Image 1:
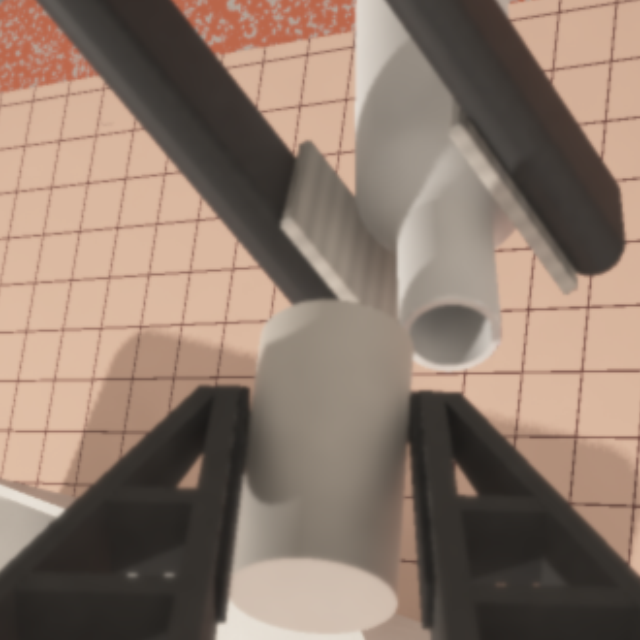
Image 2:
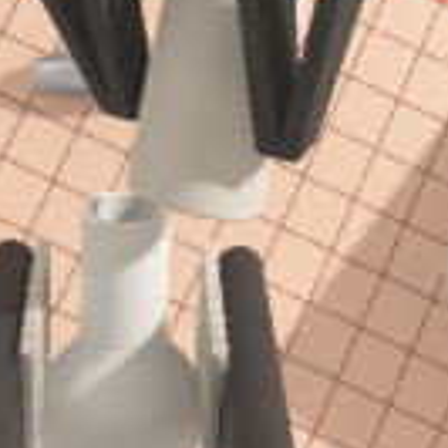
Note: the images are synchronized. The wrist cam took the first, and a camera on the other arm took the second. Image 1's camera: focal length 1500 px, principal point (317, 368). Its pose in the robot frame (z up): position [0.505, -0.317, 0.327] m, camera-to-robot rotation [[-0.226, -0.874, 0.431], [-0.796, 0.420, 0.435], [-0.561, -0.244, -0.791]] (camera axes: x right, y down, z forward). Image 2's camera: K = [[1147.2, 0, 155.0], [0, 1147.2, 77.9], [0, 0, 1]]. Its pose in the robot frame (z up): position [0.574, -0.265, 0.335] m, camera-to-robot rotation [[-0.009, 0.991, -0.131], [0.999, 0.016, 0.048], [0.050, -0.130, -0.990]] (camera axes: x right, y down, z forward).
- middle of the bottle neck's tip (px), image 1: (450, 335)
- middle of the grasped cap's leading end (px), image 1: (337, 343)
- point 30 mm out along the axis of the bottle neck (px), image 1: (464, 568)
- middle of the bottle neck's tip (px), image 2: (125, 207)
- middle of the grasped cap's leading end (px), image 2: (192, 198)
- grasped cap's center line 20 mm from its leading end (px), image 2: (231, 18)
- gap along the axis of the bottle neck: 5.4 mm
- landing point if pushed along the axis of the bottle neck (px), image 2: (191, 244)
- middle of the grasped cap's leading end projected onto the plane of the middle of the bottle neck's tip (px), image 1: (337, 306)
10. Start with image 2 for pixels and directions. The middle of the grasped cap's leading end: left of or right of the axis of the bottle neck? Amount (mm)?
right, 7.5 mm
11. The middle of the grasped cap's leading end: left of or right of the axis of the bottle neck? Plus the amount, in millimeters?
right, 7.5 mm
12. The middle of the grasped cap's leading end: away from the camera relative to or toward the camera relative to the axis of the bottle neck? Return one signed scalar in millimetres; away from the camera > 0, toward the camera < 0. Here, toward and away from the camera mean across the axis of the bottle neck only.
-9.6
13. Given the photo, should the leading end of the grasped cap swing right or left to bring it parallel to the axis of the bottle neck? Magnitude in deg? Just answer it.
right, 10 degrees
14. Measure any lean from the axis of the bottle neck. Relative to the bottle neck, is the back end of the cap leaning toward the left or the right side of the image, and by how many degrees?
Toward the right side, 10 degrees
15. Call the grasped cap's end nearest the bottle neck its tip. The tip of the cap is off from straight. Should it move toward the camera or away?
away
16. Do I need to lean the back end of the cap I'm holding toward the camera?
Yes.
